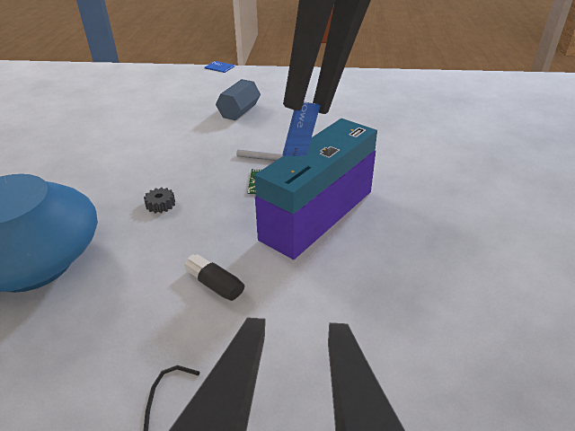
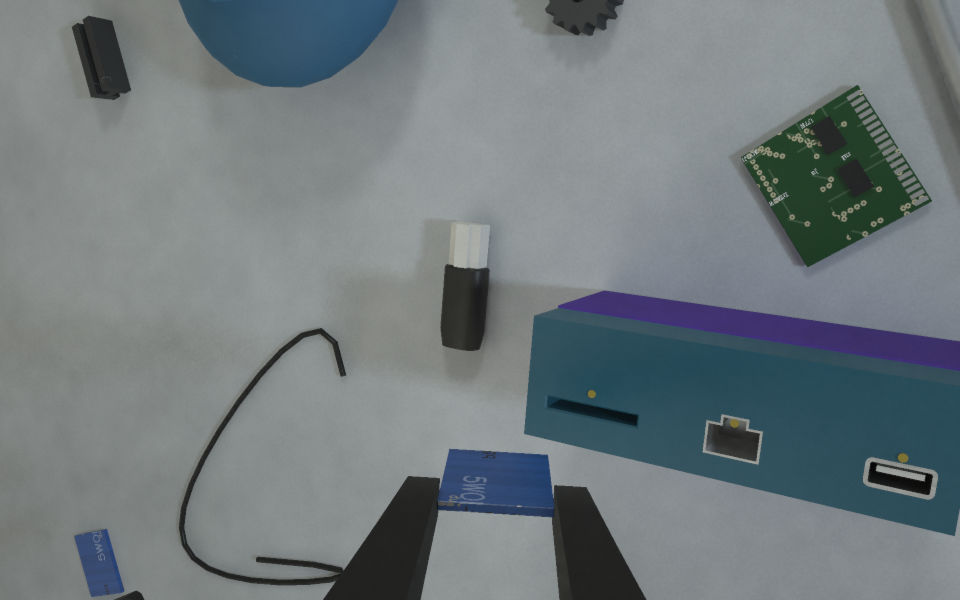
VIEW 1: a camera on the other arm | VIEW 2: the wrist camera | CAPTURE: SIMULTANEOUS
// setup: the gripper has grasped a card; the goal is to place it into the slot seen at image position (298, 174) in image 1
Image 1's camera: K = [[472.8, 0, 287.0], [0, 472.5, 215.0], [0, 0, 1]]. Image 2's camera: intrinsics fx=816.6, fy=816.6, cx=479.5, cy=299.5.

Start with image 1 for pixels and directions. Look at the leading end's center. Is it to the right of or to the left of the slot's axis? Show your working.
Leading end at (294, 155), slot at (298, 174)
Gap along the axis ≈ 24.1 mm
Pushed straight in, it lands at (294, 188)
Its miss has a component of 3.5 px left
Scale that way ≈ 1.55 px/mm
Offset = 3.5 / 1.55 = 2.3 mm
Final answer: left
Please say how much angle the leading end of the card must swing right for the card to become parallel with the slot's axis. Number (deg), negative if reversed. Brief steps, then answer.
Leading end at (294, 155)
30 mm back along its center line: (307, 106)
If it were straight, that would be at (294, 109)
The difference has a component of 13.4 px right
At about 1.75 px/mm, that's 13.4 / 1.75 = 7.7 mm
Its rear end leans asin(7.7 / 30) = 15° that way, so its leading end points left
Final answer: 15
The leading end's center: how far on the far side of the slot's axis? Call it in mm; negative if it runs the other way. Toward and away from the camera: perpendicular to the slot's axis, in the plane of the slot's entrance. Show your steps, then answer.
Image 1: leading end at (294, 155), slot at (298, 174)
Image 2: leading end at (498, 455), slot at (590, 411)
Let g be the gap along the axis, d the offset away from image 1's camera, and s the offset to the right in image 1
s ≈ -2.2 mm
In image 1 it looks 11.2 mm out along the axis: 0.83 g + 0.55 d = 11.2
In image 2 it looks 24.5 mm out along the axis: 0.42 g - 0.9 d + 0.09 s = 24.5
Solving: g = 24.2 mm, d = -16.2 mm
Final answer: -16.2
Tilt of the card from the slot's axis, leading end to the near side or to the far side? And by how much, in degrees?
near side, 21 degrees
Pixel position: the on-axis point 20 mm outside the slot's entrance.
(298, 147)
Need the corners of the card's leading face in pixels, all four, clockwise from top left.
(282, 155), (303, 154), (306, 155), (284, 156)
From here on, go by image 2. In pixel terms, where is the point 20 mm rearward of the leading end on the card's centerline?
(496, 486)
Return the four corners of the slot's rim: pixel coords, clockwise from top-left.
(546, 396), (637, 415), (636, 427), (545, 407)
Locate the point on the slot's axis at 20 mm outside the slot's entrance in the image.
(561, 431)
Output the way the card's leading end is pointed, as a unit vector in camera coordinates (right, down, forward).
[0.04, -0.16, 0.99]
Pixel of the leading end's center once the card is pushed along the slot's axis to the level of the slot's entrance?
(538, 430)
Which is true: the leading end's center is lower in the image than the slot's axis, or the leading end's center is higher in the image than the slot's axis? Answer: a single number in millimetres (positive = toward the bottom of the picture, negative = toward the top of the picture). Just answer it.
7.0
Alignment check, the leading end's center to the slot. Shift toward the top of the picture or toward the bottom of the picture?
up
